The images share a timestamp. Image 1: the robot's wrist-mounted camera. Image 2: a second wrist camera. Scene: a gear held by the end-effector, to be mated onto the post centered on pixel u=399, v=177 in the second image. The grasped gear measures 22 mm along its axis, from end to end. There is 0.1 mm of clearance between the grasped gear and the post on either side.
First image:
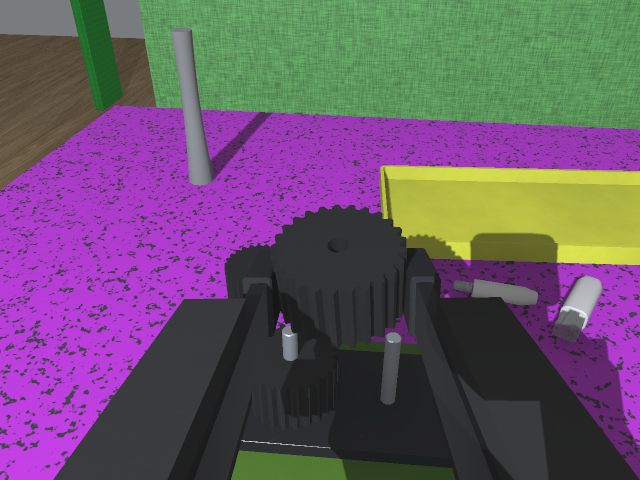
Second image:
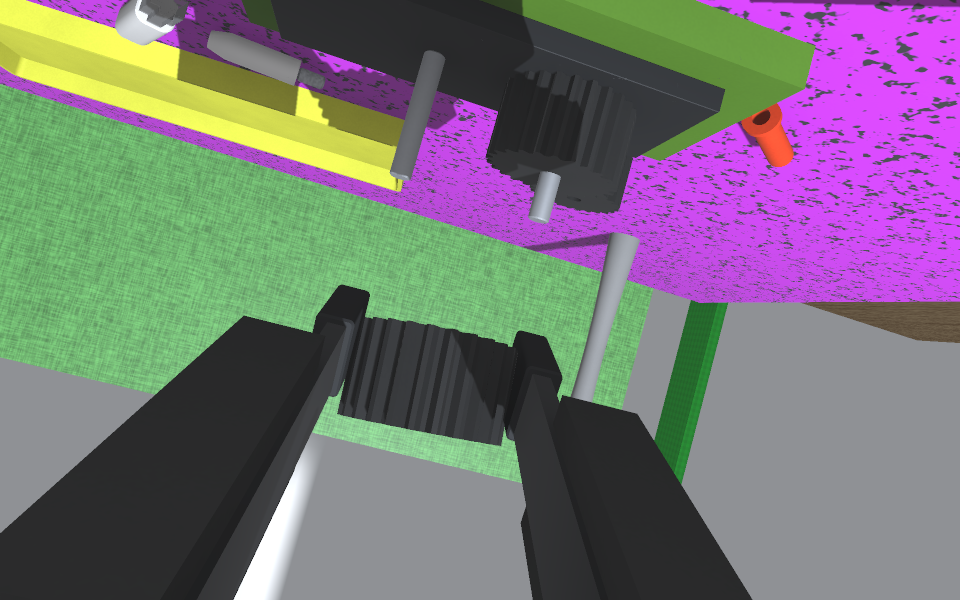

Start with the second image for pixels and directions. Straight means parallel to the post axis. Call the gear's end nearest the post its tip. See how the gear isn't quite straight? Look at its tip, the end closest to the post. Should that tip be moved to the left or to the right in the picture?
Right

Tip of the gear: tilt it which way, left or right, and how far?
3.8° to the right

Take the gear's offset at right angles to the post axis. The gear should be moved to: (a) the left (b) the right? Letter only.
a

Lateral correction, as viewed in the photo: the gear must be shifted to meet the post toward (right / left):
Left

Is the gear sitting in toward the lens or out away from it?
in

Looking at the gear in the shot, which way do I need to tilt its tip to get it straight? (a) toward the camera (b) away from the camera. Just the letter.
a

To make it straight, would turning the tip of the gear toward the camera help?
Yes
